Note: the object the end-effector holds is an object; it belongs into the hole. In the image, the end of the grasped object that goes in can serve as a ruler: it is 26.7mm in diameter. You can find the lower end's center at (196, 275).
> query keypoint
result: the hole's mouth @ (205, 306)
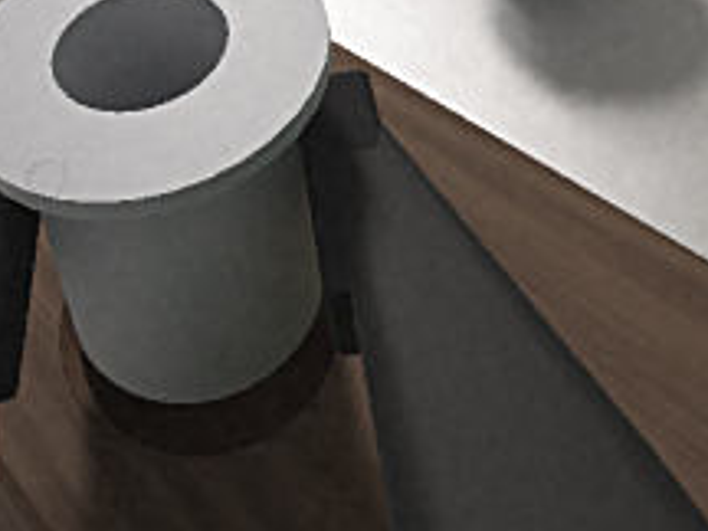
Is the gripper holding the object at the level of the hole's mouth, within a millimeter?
no
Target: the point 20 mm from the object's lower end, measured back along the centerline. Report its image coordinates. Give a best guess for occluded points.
(160, 128)
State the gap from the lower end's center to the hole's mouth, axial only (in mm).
5
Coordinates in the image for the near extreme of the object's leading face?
(226, 396)
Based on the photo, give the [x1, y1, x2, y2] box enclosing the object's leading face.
[72, 172, 323, 402]
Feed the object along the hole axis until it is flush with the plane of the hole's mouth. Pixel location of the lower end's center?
(205, 312)
